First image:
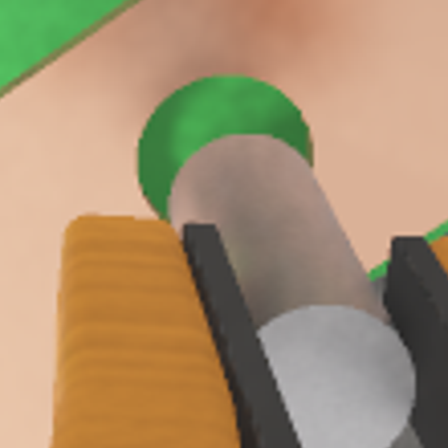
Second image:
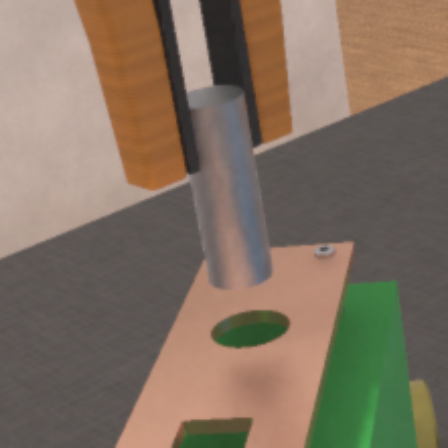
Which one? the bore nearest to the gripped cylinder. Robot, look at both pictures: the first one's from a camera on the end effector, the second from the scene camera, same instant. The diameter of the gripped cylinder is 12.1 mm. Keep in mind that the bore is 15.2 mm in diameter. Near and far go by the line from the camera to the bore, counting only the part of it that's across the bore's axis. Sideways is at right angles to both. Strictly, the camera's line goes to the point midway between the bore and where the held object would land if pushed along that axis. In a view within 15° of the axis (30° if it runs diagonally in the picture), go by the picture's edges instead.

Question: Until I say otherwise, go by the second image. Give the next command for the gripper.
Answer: It's lined up and straight, so guide it straight in.
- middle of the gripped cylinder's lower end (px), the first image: (244, 204)
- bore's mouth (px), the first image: (224, 159)
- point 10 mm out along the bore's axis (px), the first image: (242, 199)
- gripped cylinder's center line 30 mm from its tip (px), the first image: (308, 359)
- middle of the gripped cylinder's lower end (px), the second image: (241, 275)
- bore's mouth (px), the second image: (250, 328)
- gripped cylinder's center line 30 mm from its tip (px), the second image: (214, 122)
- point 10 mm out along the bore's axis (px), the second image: (242, 280)
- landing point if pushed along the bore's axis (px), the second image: (250, 328)
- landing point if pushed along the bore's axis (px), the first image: (224, 159)
